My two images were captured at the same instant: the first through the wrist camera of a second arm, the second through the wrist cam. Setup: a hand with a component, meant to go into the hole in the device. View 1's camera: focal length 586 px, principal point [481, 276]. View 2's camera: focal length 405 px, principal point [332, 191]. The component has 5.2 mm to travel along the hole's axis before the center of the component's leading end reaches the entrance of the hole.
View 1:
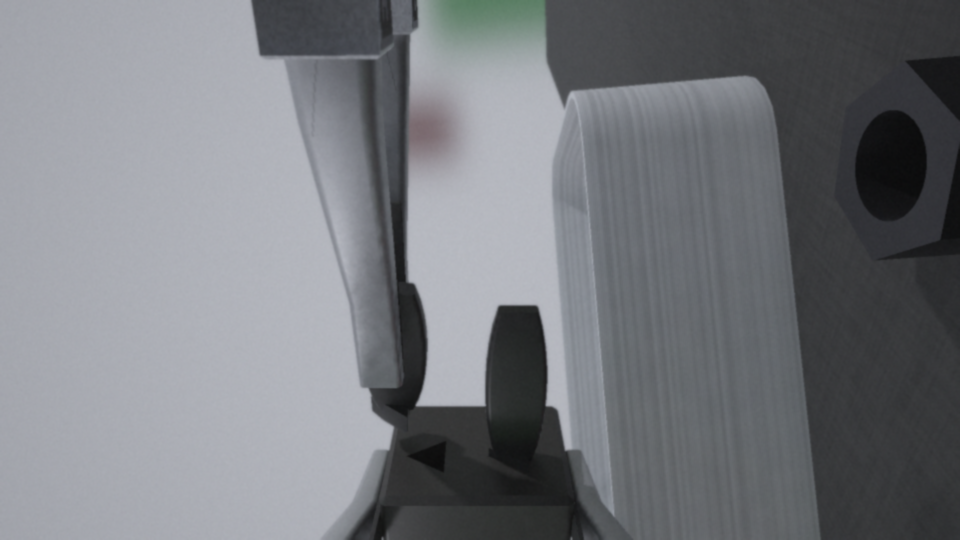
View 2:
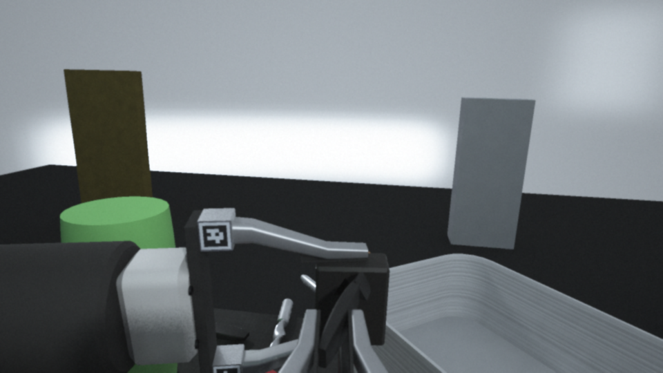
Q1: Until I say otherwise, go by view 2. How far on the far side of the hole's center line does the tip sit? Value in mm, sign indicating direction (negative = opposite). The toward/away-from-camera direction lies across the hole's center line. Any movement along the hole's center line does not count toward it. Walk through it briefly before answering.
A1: View 2: tip at [362, 278], hole at [344, 289]
View 1: tip at [397, 421], hole at [432, 456]
Let g be the gap along the axis, d the offset away from view 2's camera, and s the offset to the right in view 2
s ≈ 9.6 mm
In view 2 it looks -5.7 mm out along the axis: 0.55 g + 0.84 d - 0.03 s = -5.7
In view 1 it looks 10.5 mm out along the axis: 0.73 g - 0.01 d + 0.68 s = 10.5
Solving: g = 5.3 mm, d = -9.9 mm
Answer: -9.9

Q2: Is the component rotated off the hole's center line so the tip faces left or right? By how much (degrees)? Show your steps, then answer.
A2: Tip at [362, 278]
50 mm back along its center line: [328, 345]
If it were straight, that would be at [369, 343]
The difference has a component of 41.5 px left
At about 2.42 px/mm, that's 41.5 / 2.42 = 17.1 mm
Its back end leans asin(17.1 / 50) = 20° that way, so its tip points right
Answer: Right, 20°

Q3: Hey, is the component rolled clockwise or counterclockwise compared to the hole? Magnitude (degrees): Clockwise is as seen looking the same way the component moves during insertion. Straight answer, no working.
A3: Counterclockwise, 1°

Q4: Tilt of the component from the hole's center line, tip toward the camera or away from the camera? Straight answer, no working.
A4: Toward

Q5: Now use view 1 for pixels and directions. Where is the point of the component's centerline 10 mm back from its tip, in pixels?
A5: [396, 402]

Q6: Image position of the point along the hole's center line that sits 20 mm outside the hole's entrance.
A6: [429, 399]

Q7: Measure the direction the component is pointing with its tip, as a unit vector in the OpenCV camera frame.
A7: [-0.08, 0.69, 0.71]

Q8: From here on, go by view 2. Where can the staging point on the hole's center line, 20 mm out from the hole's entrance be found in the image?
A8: [345, 312]

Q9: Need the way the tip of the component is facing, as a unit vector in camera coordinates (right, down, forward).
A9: [0.35, -0.38, 0.85]

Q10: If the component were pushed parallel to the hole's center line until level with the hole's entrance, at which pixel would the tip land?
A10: [361, 272]

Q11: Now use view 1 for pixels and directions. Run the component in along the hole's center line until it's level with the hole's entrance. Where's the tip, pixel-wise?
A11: [398, 435]
